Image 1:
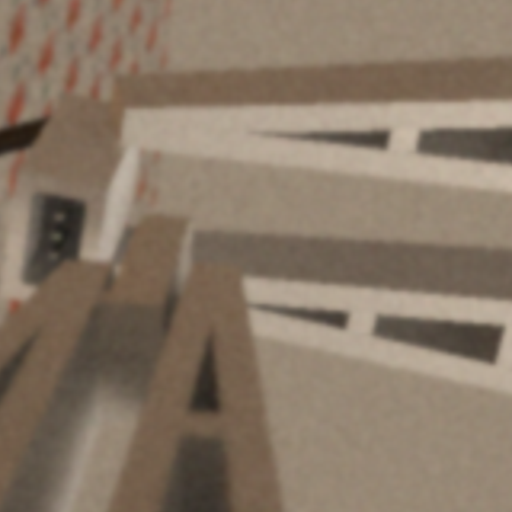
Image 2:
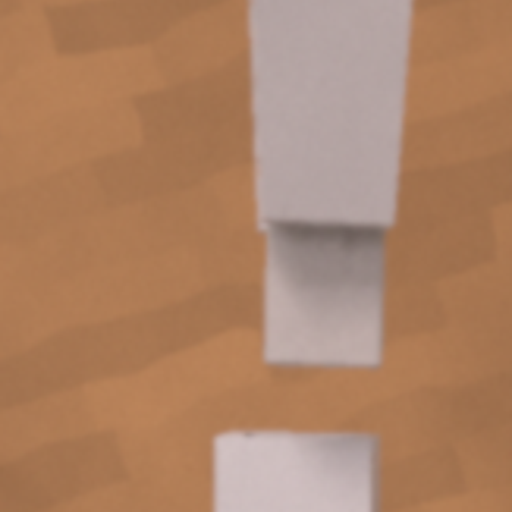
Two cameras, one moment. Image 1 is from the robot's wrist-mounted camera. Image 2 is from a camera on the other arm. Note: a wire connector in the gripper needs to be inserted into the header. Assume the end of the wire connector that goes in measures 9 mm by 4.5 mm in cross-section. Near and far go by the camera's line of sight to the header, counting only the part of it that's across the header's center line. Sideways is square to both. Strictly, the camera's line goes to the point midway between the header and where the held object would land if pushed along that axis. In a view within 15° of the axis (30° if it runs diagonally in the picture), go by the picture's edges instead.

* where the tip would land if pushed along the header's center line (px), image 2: (322, 443)
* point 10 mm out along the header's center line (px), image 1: (29, 288)
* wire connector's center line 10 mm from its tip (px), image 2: (326, 237)
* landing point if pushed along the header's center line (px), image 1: (174, 234)

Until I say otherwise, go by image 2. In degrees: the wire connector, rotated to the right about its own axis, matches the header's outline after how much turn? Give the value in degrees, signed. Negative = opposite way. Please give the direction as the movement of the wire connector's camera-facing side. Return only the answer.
-7.1

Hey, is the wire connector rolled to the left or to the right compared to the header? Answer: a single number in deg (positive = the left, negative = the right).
-7.1

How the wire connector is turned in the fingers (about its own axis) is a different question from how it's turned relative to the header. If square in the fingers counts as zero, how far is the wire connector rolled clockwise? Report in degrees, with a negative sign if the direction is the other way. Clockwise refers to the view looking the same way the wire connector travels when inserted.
3.4
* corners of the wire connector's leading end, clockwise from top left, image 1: (141, 211), (192, 216), (188, 308), (138, 304)
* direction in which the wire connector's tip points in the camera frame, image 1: [-0.03, -0.35, 0.93]
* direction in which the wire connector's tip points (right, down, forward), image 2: [-0.04, 1.00, 0.09]

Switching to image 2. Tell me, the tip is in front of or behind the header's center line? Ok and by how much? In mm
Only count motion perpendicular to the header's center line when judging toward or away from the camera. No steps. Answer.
in front, 11 mm

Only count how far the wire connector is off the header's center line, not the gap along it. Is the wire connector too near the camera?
Yes
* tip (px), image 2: (323, 366)
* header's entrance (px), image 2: (300, 435)
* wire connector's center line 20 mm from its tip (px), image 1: (129, 362)
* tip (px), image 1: (165, 260)
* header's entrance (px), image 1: (53, 243)
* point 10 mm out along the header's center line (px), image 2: (301, 317)

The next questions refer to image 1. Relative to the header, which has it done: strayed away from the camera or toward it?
toward
